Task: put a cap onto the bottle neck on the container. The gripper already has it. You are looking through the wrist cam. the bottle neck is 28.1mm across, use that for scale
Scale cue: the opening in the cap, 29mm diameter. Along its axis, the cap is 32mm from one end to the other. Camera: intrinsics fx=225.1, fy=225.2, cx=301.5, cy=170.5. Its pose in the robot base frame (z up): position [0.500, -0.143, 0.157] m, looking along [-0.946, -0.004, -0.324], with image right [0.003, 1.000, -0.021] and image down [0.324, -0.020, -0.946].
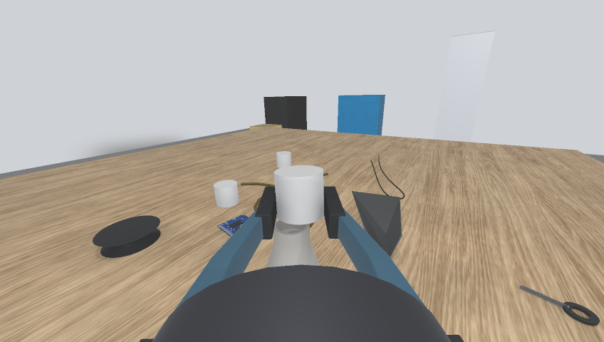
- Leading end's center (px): (300, 213)
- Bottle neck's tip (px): (291, 224)
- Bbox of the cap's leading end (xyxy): [277, 204, 324, 225]
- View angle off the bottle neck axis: 58°
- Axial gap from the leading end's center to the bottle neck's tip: 13.0 mm
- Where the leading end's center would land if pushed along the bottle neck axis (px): (301, 229)
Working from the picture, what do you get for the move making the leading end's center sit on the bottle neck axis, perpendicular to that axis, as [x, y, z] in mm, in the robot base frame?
[-7.9, -7.6, 0.0]
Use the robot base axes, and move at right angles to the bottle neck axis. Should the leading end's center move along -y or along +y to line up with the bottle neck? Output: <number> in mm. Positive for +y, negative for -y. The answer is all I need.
-7.6
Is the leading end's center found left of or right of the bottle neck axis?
Right
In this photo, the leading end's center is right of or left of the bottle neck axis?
Right
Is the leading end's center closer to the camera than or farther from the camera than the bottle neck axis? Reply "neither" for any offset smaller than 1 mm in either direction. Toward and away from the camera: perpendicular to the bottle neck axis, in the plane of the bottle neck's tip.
Closer
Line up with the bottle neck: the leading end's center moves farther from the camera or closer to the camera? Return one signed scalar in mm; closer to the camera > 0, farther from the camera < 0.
-8.2
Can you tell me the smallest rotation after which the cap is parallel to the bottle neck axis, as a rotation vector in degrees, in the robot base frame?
[-1, 5, 0]
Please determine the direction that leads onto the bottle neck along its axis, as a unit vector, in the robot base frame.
[0.00, 0.00, -1.00]
